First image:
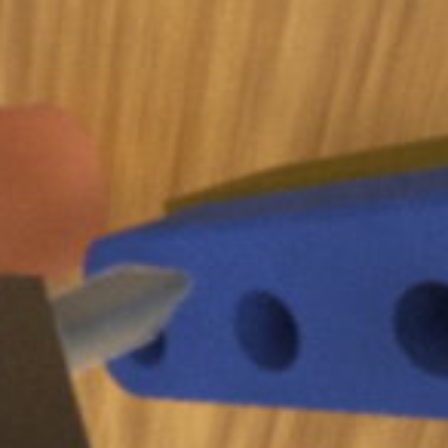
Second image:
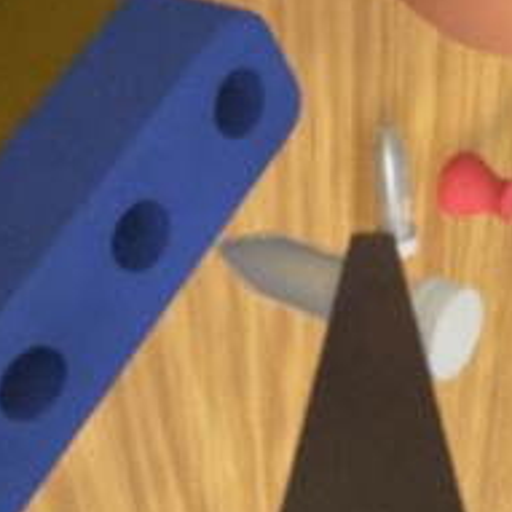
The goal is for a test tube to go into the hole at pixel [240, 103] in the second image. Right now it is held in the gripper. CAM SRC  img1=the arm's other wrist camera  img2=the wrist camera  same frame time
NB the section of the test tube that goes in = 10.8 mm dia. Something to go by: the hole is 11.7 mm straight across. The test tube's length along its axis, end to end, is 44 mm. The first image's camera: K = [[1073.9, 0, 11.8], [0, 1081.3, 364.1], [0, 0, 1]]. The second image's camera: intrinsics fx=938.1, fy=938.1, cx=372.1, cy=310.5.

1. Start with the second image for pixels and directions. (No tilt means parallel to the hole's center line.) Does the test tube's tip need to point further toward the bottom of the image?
No
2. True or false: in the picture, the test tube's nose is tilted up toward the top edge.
False
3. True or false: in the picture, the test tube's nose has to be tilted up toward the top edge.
True
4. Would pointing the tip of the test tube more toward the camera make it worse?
No
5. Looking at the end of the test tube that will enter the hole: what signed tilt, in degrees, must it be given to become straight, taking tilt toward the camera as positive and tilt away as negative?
2°
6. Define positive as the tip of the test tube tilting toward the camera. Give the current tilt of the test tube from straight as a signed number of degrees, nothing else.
-2
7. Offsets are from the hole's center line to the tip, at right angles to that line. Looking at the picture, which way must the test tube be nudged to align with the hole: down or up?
Up
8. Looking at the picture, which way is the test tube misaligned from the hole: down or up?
Down
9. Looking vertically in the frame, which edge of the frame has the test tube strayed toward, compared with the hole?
The bottom edge
